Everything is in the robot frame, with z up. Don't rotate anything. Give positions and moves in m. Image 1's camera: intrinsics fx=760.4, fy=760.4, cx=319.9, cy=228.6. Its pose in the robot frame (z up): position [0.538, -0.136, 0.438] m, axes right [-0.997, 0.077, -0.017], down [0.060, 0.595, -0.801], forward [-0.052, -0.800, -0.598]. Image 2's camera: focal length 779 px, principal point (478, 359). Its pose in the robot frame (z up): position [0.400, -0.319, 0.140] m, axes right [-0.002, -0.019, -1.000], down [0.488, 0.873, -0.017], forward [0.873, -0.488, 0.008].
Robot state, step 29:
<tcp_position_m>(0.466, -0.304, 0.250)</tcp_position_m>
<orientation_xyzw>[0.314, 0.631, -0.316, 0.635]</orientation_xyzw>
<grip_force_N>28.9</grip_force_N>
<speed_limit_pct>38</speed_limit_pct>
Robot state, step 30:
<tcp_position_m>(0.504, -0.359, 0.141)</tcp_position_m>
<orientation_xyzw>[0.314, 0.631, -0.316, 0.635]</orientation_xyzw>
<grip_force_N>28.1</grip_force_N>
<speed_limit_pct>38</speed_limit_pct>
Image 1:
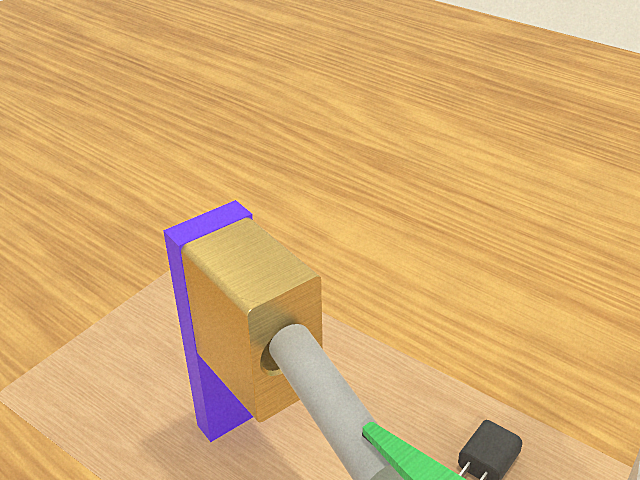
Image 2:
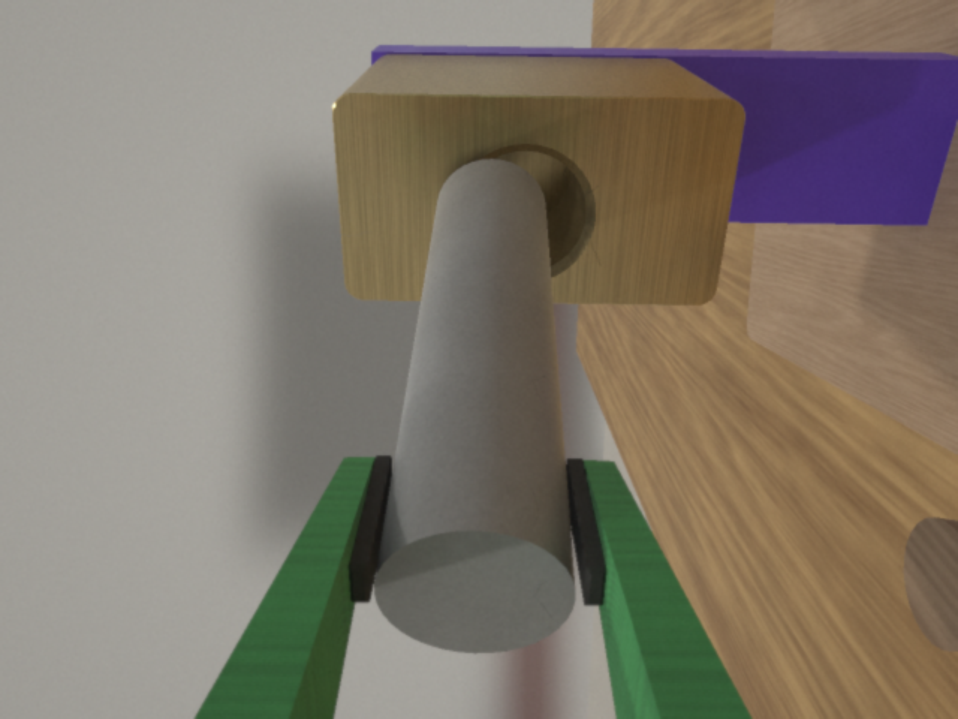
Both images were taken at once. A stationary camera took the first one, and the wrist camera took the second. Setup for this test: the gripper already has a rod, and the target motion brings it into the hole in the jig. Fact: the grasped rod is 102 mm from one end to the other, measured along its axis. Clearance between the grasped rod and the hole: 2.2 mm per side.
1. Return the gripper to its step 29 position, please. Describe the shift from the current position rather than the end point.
(-0.038, 0.055, 0.109)
